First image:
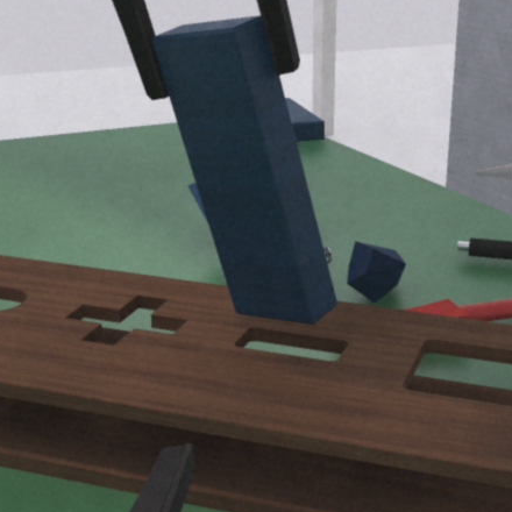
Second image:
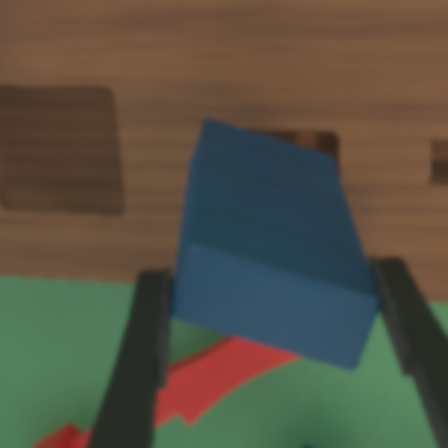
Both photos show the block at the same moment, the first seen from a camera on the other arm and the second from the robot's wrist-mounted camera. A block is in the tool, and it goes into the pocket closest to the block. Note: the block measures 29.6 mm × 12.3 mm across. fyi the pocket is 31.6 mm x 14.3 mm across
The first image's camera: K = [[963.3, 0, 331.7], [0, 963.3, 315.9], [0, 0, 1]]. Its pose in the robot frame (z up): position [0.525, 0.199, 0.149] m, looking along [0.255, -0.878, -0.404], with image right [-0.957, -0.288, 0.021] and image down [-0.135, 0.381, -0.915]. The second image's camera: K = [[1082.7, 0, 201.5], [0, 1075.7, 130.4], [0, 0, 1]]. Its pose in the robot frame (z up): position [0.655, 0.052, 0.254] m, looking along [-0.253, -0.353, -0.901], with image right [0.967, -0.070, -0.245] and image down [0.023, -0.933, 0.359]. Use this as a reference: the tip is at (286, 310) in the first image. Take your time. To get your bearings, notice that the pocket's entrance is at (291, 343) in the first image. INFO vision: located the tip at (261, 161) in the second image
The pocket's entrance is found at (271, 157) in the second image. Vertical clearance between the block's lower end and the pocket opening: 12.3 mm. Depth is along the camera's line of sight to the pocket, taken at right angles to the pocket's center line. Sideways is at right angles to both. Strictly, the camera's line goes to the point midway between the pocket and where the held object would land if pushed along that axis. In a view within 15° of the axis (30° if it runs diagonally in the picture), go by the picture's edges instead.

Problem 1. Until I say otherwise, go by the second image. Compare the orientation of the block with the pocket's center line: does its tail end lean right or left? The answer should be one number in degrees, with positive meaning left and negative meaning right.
-8
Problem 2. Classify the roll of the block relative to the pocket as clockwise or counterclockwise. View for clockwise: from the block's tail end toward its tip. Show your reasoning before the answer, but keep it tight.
Across its tip, its midline runs from (200, 143) to (321, 179)
Matched to the pocket, that would run from (197, 164) to (324, 158)
So it's rolled about 20° clockwise
Final answer: clockwise
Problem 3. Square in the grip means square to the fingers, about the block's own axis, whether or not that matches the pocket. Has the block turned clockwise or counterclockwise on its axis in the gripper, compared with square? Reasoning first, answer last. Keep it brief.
Across its tip, its midline runs from (200, 143) to (321, 179)
Square in the fingers, that would run from (197, 164) to (324, 158)
So it's rolled about 21° clockwise
Final answer: clockwise
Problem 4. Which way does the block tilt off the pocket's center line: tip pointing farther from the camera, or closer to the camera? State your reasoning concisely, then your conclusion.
Tip at (261, 161)
50 mm back along its center line: (268, 239)
If it were straight, that would be at (205, 269)
The difference has a component of 49.7 px closer to the camera
At about 4.9 px/mm, that's 49.7 / 4.9 = 10.1 mm
Its tail end leans asin(10.1 / 50) = 12° that way, so its tip points farther from the camera
Final answer: farther
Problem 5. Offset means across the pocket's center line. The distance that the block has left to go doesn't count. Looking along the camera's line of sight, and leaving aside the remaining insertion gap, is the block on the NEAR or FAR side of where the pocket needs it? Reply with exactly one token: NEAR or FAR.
NEAR
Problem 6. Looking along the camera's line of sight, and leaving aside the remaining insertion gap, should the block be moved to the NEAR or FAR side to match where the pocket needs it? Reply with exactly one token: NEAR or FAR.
FAR
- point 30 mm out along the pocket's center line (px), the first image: (292, 247)
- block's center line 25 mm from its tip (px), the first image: (263, 230)
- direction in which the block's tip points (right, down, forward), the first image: [0.23, 0.87, 0.43]
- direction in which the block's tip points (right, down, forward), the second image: [0.03, -0.25, 0.97]
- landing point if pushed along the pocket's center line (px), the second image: (271, 140)
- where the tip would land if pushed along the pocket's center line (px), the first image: (286, 349)
